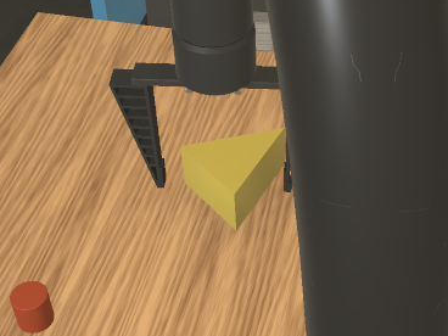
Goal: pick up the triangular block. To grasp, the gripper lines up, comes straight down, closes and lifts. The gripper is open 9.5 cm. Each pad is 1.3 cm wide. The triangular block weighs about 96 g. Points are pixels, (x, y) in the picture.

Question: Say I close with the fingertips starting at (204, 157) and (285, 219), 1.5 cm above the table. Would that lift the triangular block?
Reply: Yes.
